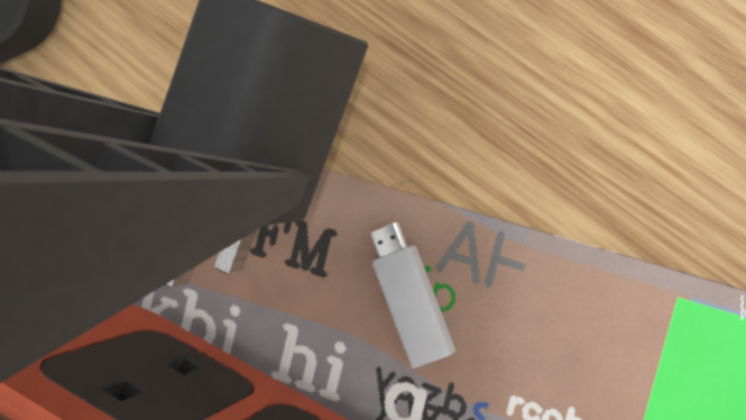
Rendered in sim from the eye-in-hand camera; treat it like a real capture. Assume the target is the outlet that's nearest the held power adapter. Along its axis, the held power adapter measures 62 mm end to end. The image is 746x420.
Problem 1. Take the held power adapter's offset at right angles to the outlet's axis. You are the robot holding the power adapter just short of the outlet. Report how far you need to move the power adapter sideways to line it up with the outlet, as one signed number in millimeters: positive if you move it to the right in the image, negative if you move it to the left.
-1.6 mm
